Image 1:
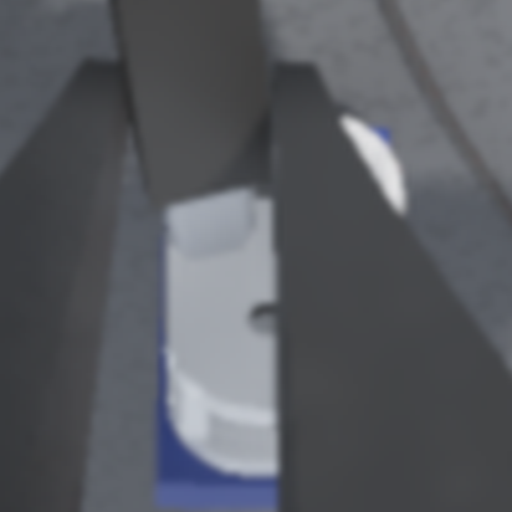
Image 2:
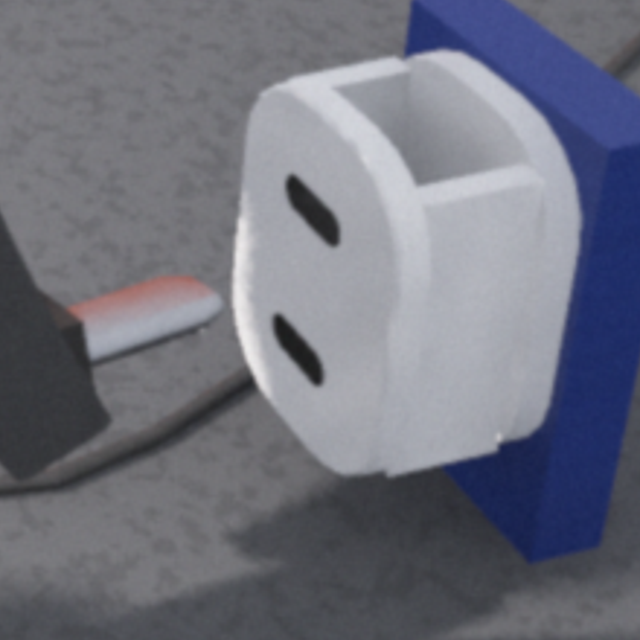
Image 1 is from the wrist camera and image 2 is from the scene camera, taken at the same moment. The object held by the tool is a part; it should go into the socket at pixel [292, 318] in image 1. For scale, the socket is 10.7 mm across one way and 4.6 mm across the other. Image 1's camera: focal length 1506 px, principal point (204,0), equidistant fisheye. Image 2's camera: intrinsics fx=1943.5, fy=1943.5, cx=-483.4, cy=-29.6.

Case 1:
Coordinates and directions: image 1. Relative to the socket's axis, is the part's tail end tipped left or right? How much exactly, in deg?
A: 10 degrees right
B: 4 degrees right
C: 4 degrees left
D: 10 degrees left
C
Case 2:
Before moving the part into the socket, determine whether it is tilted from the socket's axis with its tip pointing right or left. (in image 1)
right
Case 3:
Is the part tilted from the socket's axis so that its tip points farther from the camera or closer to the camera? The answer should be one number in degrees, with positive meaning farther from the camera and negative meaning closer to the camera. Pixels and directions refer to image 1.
-3
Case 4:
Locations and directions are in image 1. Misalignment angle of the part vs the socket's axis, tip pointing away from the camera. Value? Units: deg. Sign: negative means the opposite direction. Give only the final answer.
-3
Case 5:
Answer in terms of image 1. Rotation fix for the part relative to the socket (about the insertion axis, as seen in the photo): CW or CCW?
CW
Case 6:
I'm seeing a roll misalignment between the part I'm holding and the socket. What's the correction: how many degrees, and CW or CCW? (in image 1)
15° CW
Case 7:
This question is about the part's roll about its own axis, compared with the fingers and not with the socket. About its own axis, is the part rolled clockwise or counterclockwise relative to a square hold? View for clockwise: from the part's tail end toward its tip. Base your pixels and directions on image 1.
counterclockwise
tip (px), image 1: (215,246)
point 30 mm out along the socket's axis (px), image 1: (305,183)
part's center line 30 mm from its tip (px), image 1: (191,67)
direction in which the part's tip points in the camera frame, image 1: [0.08, 0.68, 0.73]
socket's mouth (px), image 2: (312,210)
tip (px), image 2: (205,295)
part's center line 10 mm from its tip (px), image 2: (116,325)
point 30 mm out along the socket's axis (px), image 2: (45,268)
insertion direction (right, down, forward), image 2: [0.97, -0.19, 0.12]
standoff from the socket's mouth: 17.1 mm
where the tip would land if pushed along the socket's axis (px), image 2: (361,260)
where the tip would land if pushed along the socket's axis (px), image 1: (215,318)
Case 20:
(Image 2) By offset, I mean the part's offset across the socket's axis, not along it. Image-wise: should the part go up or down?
Up
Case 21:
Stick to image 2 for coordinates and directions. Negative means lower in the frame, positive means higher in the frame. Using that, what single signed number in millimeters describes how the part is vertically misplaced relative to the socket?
-6.1 mm
